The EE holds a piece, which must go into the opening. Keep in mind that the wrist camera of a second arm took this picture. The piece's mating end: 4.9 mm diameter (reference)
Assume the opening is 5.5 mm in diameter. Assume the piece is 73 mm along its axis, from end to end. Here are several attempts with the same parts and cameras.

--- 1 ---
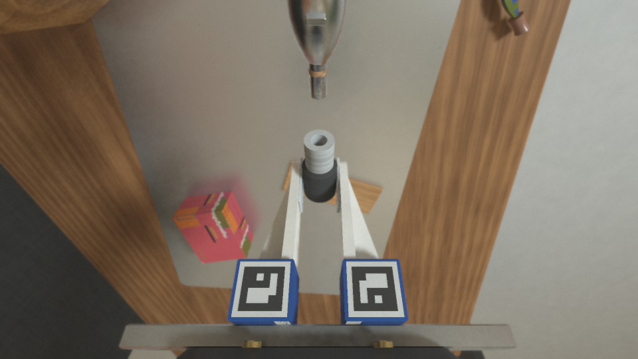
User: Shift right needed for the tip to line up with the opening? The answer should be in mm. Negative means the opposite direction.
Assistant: 0.0
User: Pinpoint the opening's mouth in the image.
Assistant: (319, 140)
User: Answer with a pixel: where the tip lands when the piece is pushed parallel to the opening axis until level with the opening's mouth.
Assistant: (319, 140)
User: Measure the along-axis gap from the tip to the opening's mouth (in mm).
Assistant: 18.3

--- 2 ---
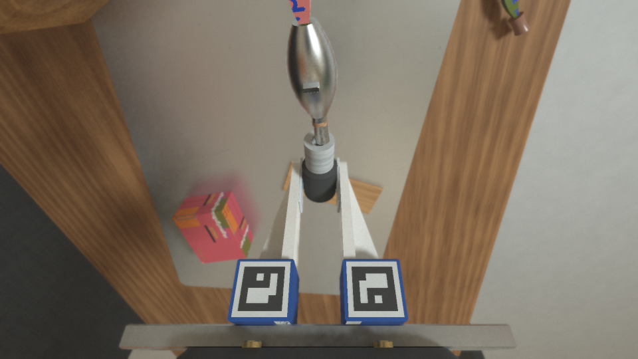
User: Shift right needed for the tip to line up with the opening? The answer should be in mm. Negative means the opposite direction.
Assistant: -1.2
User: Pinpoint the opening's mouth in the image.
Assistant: (319, 140)
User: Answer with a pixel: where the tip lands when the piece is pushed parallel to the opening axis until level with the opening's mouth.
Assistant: (322, 145)
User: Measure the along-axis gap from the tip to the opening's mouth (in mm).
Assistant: 2.5

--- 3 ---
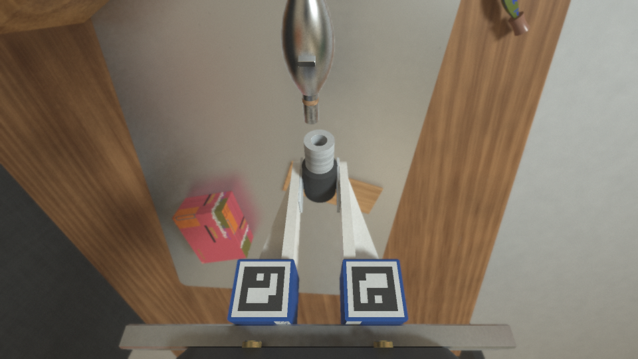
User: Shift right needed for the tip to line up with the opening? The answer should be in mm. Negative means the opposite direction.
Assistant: 2.3
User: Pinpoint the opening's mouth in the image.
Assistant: (319, 140)
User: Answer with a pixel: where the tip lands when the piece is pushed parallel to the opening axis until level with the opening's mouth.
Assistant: (312, 140)
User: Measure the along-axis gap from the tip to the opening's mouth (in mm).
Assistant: 9.2

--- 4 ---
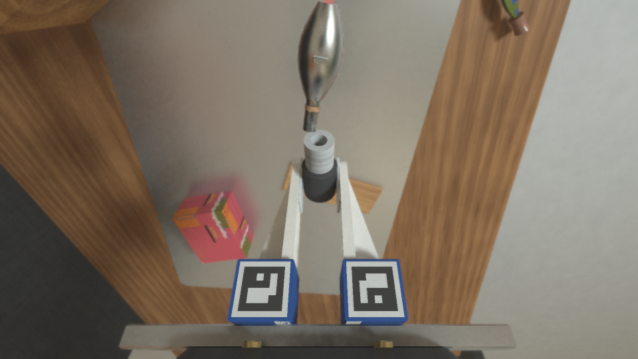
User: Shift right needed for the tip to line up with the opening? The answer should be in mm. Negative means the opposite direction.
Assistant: 3.2
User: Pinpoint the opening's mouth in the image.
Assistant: (319, 140)
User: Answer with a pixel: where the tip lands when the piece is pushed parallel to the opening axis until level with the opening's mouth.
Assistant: (309, 137)
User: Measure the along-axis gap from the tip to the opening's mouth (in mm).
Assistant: 3.7

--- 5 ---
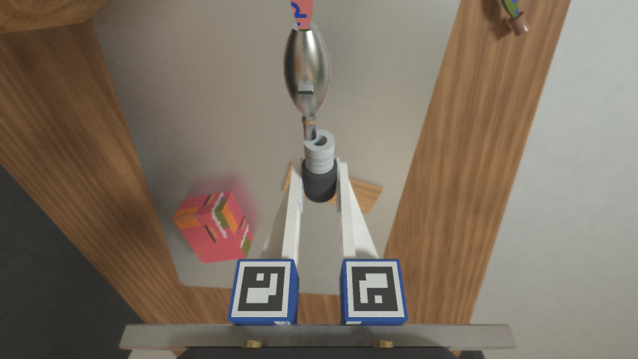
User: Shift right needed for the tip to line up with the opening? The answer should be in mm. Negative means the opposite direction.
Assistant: 3.1
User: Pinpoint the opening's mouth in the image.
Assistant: (319, 140)
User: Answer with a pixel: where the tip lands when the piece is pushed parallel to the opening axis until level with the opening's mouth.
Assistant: (310, 137)
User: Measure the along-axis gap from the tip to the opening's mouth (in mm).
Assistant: 0.3

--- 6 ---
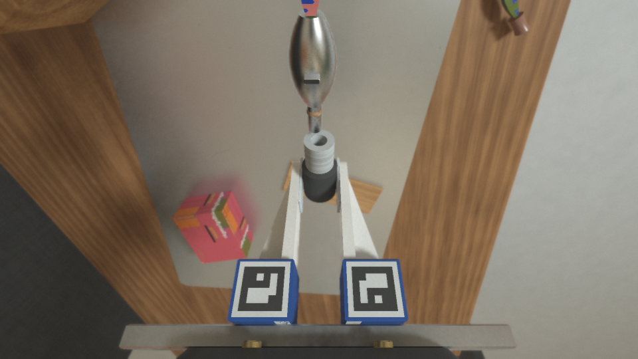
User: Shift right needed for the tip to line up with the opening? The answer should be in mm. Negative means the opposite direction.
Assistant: 1.3
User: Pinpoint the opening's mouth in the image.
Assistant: (319, 140)
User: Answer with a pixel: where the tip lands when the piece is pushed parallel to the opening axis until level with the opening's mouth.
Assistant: (315, 134)
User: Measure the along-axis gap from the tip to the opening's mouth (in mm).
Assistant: 2.7

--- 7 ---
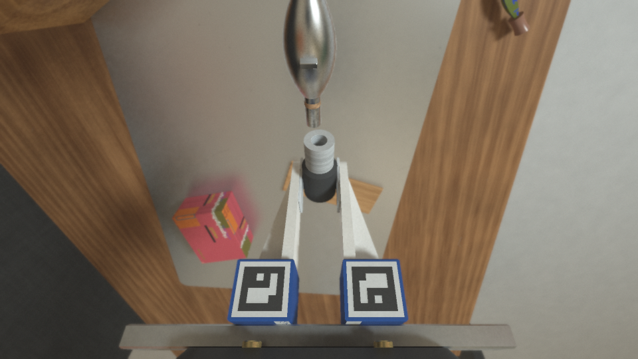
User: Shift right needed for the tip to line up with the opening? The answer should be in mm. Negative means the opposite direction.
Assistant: 1.7
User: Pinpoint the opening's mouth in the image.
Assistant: (319, 140)
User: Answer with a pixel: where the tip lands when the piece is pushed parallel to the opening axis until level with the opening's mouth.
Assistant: (314, 143)
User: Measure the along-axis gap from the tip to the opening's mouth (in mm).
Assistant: 8.8

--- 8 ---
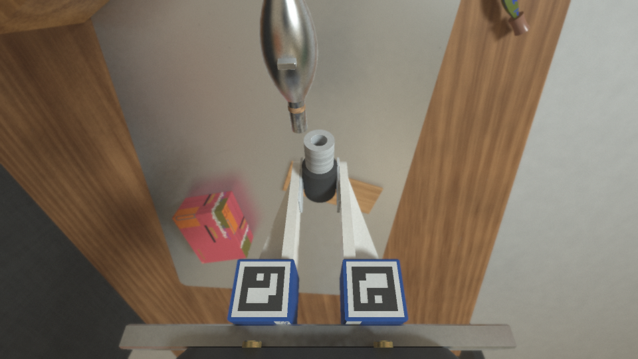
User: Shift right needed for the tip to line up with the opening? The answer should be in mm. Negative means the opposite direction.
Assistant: 6.1
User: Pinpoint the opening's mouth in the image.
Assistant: (319, 140)
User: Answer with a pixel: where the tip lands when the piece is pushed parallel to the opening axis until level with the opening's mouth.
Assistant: (301, 153)
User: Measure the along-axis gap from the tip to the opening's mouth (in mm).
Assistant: 10.8
